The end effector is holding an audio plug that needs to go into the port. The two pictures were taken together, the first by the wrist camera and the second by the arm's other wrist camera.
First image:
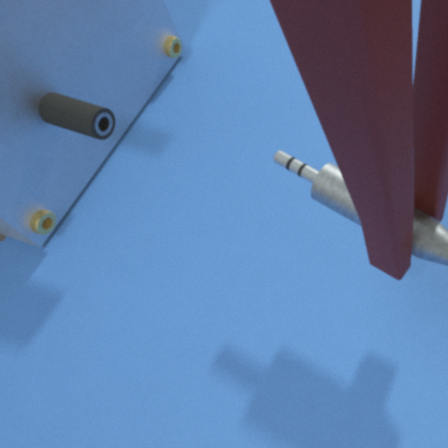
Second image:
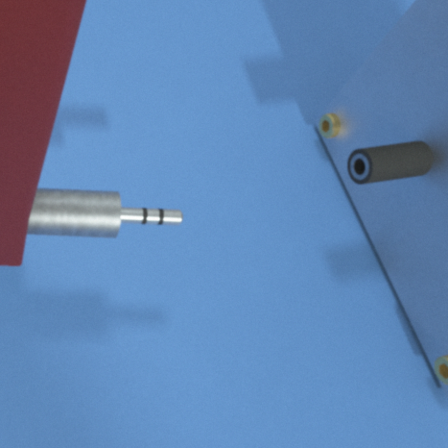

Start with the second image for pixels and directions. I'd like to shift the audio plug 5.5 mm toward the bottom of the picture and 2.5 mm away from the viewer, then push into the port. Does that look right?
Not yet. That move goes the wrong way. Tilt the audio plug's tail end 11 degrees toward the bottom of the picture and 6 degrees toward the viewer, pivoting on its tip. Move the audio plug 5.5 mm toward the top of the picture and 2.5 mm away from the viewer. Then slide it straight in.
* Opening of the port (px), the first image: x=103, y=124
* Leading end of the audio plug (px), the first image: x=276, y=155
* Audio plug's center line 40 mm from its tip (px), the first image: x=414, y=231
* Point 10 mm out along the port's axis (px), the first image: x=138, y=135
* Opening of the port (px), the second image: x=359, y=166
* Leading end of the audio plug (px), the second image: x=181, y=217
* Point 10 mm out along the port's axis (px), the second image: x=319, y=172
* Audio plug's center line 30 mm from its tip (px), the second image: x=41, y=211
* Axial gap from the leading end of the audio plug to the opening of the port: 44.8 mm
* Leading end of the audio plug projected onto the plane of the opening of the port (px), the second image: x=370, y=189
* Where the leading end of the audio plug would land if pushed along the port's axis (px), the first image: x=117, y=106

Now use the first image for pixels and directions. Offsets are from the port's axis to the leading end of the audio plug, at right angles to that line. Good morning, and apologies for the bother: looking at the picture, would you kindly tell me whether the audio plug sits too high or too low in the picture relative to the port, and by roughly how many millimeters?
Too high, by 5.2 mm

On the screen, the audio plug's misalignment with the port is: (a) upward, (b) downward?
(a) upward

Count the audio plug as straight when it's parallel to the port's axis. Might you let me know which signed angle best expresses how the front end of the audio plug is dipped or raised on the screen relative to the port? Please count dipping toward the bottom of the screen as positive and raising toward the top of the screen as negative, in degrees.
-11°

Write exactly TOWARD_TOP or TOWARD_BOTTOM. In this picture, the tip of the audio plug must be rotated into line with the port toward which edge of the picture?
TOWARD_BOTTOM
